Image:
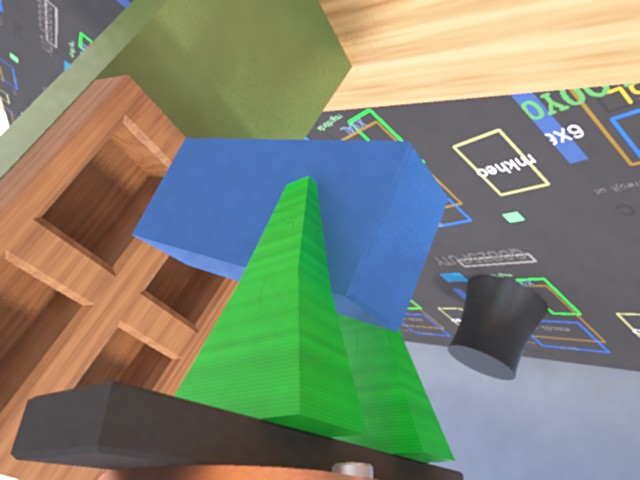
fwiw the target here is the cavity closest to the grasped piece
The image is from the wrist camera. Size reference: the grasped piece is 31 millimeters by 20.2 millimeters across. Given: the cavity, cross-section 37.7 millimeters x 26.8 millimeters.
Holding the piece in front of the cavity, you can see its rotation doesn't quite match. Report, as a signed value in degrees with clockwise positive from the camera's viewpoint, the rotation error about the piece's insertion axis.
-9 degrees
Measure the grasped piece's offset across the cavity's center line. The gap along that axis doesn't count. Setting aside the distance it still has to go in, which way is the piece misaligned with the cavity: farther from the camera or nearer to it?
Farther
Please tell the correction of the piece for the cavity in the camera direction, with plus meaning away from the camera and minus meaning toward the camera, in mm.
-6.4 mm
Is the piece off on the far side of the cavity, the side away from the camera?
Yes
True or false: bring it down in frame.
True
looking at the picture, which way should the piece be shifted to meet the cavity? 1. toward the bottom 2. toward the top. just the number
1
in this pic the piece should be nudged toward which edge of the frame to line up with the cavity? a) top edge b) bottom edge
b
